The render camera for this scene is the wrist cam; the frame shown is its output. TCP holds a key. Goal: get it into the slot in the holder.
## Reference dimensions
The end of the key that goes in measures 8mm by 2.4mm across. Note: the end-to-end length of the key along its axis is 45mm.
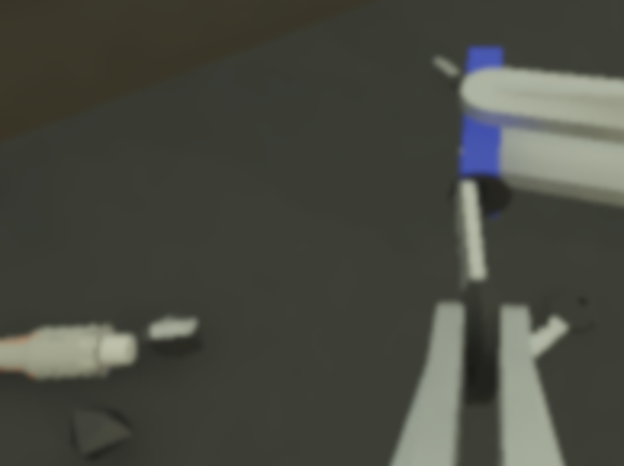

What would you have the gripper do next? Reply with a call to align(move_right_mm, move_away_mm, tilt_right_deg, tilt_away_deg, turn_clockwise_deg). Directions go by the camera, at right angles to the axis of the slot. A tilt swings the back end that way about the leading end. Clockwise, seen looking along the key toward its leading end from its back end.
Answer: align(3.9, 6.5, -7, -9, -12)
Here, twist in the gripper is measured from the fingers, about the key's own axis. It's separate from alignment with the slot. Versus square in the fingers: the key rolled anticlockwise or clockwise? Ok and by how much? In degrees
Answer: Hard to tell from this view: probably between 24.0° clockwise and 5.0° anticlockwise. A closer look or another angle would help.
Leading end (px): (463, 183)
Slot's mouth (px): (480, 194)
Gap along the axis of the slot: 3.3 mm
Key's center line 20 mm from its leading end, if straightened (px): (458, 258)
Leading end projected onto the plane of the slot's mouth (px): (463, 172)
